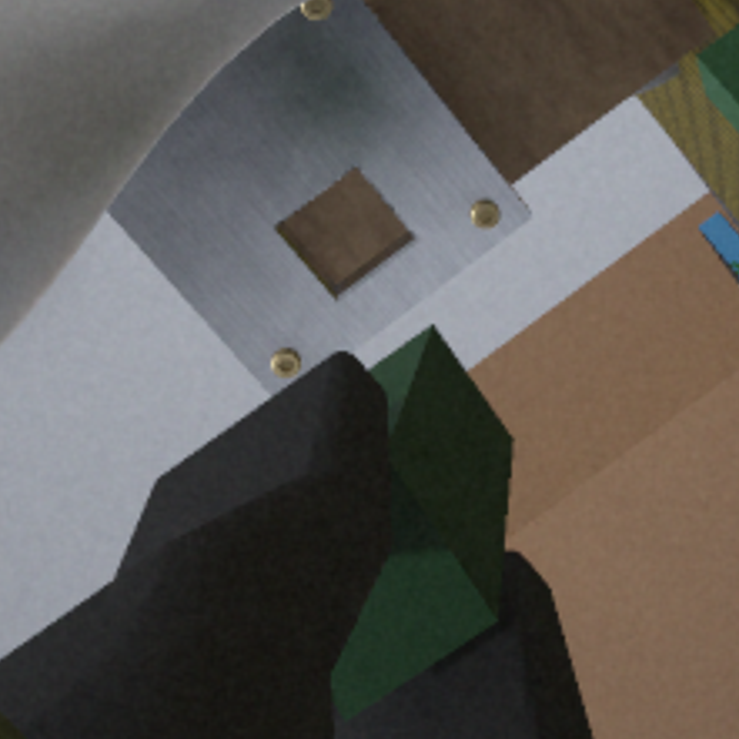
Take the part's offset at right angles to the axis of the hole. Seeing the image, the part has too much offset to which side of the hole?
The right
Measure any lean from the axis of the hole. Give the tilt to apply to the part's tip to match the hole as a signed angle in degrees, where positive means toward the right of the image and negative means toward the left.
-12°
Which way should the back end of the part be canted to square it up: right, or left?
It should be canted right.
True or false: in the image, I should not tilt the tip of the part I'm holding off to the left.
False
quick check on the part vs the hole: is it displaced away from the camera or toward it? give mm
away from the camera, 1.2 mm
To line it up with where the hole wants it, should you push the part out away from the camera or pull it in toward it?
Pull in
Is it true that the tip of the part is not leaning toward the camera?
Yes
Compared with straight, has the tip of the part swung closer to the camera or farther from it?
farther
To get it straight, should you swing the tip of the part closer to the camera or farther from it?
closer
